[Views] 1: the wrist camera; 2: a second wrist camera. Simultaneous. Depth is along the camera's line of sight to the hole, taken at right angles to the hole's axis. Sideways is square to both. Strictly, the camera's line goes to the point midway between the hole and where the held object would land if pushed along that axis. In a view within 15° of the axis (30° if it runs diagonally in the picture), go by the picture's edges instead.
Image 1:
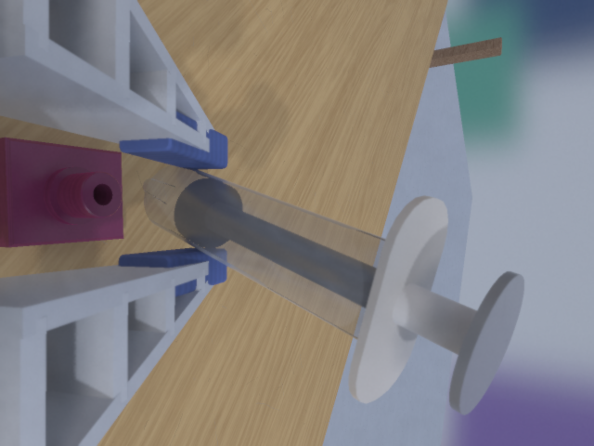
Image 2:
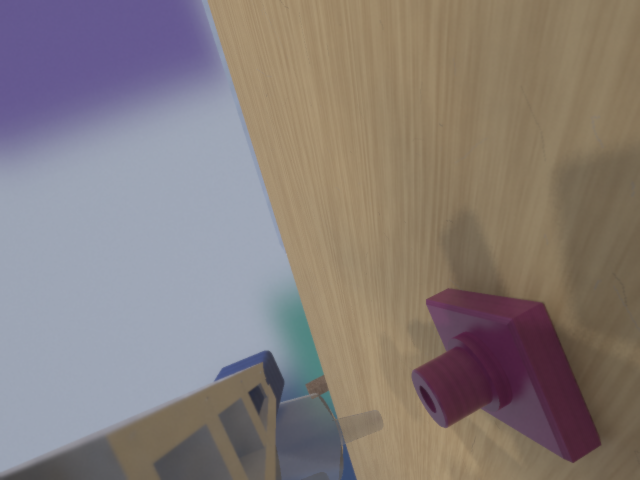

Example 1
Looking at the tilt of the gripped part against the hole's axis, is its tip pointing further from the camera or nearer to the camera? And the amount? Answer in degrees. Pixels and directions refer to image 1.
Further, 13°
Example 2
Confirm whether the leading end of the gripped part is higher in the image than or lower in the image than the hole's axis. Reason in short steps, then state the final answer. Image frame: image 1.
Tip at (149, 185), hole at (103, 194)
Gap along the axis ≈ 10.4 mm
Pushed straight in, it lands at (126, 187)
Its miss has a component of 6.2 px toward the top of the picture
Scale that way ≈ 3.38 px/mm
Offset = 6.2 / 3.38 = 1.8 mm
Answer: Higher
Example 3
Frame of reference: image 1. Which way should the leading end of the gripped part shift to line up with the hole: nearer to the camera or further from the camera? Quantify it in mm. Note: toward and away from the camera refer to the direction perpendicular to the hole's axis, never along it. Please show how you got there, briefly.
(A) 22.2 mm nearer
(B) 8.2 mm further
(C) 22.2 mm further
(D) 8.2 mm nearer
Image 1: tip at (149, 185), hole at (103, 194)
Image 2: tip at (378, 419), hole at (427, 399)
Let g be the gap along the axis, d the offset away from image 1's camera, and s the offset downward in image 1
s ≈ -1.8 mm
In image 1 it looks 12.8 mm out along the axis: 0.59 g + 0.81 d + 0.01 s = 12.8
In image 2 it looks 12.2 mm out along the axis: 0.97 g + 0.23 d - 0.09 s = 12.2
Solving: g = 10.5 mm, d = 8.2 mm
Answer: D
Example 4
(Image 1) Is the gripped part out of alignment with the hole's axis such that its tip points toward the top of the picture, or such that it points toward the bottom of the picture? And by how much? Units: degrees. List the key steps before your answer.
Tip at (149, 185)
50 mm back along its center line: (265, 239)
If it were straight, that would be at (297, 176)
The difference has a component of 58.7 px toward the bottom of the picture
At about 4.38 px/mm, that's 58.7 / 4.38 = 13.4 mm
Its rear end leans asin(13.4 / 50) = 16° that way, so its tip points toward the top of the picture
Answer: Up, 16°
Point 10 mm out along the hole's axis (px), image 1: (126, 193)
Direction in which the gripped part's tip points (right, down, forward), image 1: [-0.73, -0.29, 0.62]
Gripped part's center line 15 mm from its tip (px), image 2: (318, 438)
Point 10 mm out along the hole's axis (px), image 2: (387, 421)
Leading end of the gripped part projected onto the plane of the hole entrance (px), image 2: (417, 398)
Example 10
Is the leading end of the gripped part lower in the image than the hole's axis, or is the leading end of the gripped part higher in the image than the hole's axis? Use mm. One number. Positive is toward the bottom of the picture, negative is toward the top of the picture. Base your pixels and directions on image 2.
-1.3
